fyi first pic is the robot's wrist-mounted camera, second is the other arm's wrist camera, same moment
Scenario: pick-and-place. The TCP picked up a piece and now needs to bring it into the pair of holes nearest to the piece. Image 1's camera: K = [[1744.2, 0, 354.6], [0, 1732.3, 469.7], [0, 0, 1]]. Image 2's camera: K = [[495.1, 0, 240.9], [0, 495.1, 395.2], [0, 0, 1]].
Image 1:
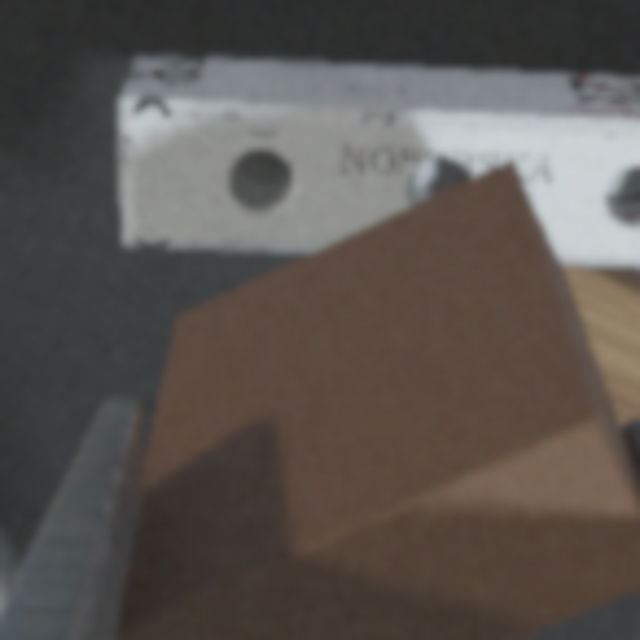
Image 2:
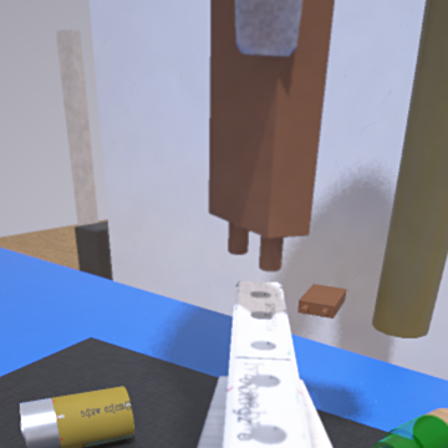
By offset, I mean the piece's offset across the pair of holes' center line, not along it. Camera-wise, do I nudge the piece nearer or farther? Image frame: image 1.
nearer
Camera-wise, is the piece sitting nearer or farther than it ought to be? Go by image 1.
farther
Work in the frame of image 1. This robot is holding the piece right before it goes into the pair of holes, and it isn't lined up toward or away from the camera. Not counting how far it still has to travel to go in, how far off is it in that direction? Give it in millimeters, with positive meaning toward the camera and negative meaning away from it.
-4 mm
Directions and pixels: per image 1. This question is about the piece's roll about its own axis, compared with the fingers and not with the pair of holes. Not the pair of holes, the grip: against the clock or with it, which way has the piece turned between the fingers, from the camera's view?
against
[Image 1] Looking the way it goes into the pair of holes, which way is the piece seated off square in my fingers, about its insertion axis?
Counterclockwise
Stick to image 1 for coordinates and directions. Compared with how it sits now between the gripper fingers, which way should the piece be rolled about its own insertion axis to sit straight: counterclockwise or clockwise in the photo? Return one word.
clockwise
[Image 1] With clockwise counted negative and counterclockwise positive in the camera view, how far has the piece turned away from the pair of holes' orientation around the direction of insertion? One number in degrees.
+29°
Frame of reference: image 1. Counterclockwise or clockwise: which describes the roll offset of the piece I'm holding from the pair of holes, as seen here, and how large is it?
Counterclockwise, 29°.
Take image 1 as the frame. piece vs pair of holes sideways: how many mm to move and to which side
2 mm, left
